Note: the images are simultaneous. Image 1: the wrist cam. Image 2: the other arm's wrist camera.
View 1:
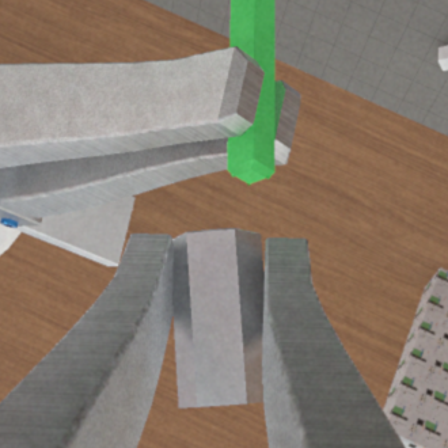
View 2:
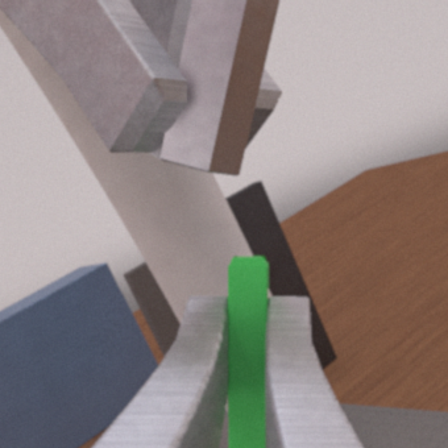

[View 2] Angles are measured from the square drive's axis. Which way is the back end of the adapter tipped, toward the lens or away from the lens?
Toward the lens

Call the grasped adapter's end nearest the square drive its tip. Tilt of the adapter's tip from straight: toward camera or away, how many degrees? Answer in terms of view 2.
Away, 6°

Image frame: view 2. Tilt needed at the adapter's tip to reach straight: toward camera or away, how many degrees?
Toward, 6°

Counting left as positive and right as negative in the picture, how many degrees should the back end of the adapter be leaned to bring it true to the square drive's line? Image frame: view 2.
13°

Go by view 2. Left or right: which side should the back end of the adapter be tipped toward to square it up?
Left

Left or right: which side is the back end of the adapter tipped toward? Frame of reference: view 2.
Right

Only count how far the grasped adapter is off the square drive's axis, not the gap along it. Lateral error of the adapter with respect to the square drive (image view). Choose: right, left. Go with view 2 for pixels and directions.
Left
